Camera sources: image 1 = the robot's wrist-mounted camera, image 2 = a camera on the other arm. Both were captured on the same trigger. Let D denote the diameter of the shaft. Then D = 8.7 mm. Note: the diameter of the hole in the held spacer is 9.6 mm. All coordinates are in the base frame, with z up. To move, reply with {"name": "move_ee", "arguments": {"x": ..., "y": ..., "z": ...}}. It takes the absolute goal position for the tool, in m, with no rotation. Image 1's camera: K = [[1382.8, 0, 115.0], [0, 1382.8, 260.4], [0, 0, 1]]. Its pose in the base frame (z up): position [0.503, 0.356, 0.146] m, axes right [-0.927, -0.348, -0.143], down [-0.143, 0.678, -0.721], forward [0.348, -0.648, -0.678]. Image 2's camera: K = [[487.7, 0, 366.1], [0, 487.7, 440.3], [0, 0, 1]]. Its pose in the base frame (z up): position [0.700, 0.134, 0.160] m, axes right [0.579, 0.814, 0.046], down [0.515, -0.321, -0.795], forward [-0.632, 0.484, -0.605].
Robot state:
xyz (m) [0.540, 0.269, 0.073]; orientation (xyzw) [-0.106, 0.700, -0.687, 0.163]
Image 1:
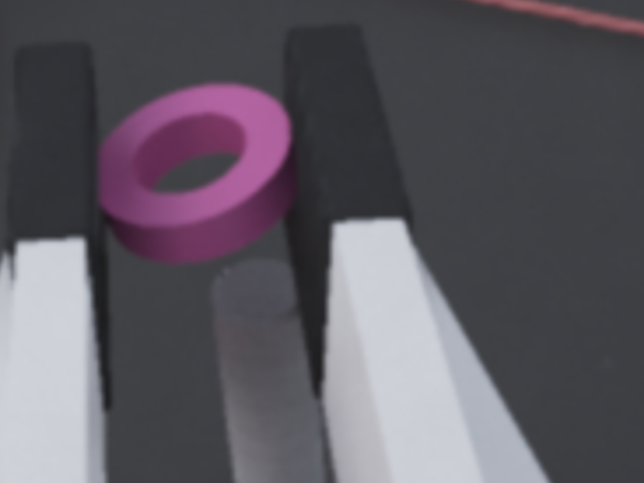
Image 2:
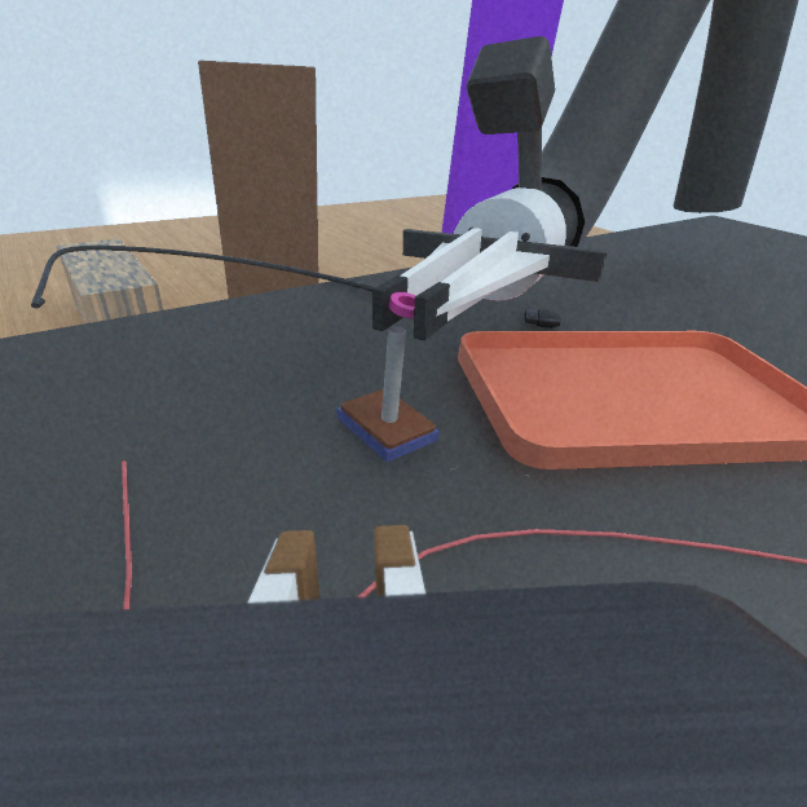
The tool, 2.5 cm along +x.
{"name": "move_ee", "arguments": {"x": 0.565, "y": 0.269, "z": 0.073}}
